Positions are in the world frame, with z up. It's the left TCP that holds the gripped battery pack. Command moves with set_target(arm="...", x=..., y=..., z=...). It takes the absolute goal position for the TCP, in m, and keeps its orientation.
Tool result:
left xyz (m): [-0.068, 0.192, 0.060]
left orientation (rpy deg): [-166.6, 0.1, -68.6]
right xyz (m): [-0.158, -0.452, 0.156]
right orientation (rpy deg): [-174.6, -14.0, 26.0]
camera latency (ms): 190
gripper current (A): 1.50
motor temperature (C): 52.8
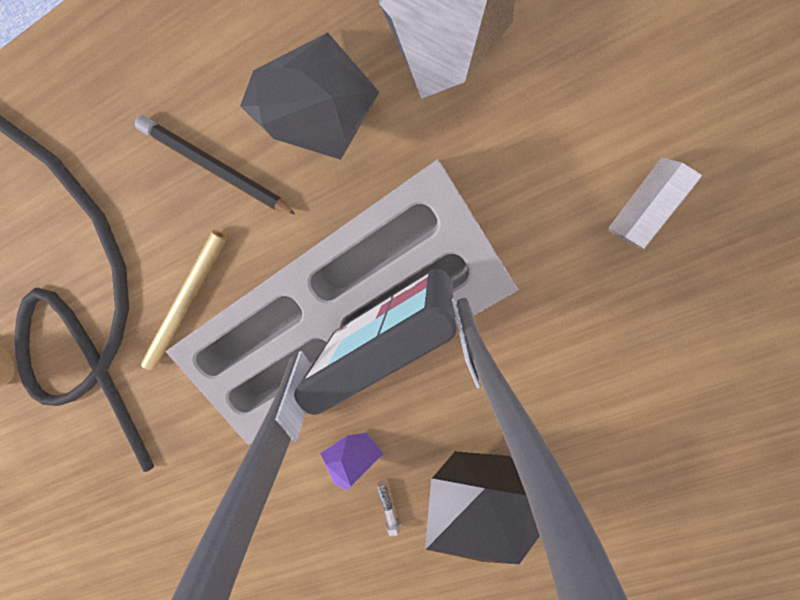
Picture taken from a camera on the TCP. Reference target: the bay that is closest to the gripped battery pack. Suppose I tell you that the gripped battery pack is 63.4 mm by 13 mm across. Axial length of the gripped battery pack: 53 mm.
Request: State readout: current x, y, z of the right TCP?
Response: [-0.158, -0.452, 0.156]
